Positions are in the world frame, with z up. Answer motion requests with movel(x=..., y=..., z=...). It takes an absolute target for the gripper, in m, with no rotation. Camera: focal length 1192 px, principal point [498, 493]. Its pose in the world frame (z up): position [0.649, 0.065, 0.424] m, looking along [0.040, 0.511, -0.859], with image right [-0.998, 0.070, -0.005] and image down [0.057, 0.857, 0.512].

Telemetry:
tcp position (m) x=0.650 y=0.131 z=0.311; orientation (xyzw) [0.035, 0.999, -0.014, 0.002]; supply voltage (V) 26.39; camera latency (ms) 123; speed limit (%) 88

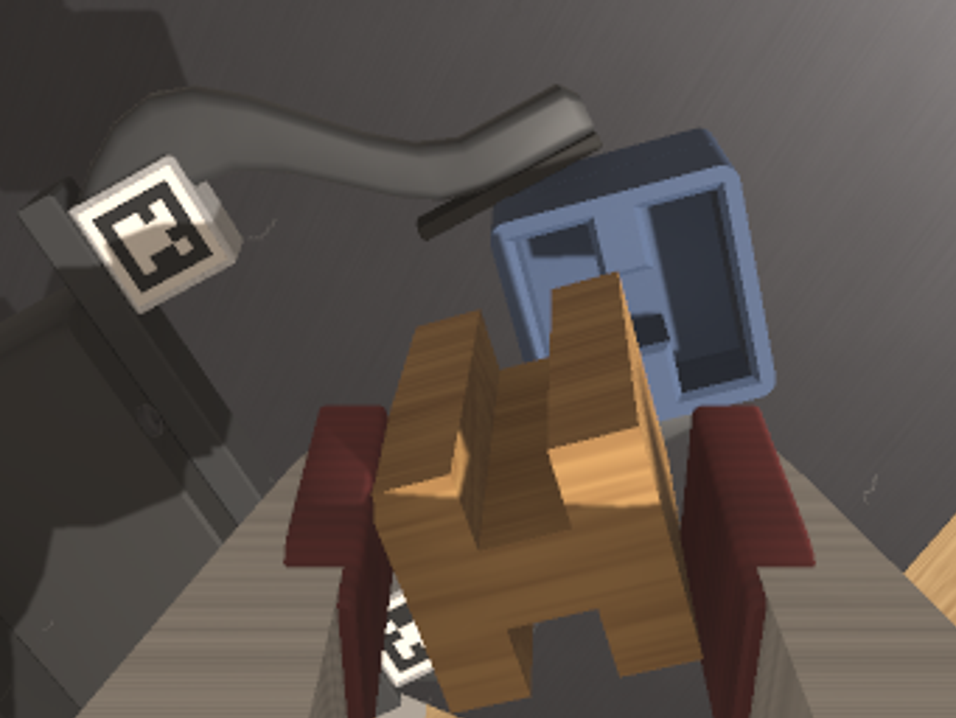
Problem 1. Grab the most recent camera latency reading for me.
123 ms
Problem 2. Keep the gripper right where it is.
movel(x=0.650, y=0.131, z=0.311)
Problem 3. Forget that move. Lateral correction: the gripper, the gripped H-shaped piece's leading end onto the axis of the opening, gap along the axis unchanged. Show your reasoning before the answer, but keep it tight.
Now at x=0.650 y=0.131 z=0.311
Move by x=-0.013 y=-0.004 z=0.000
x: 0.650 - 0.013 = 0.637
y: 0.131 - 0.004 = 0.127
z: 0.311 + 0.000 = 0.311
Final answer: movel(x=0.637, y=0.127, z=0.311)
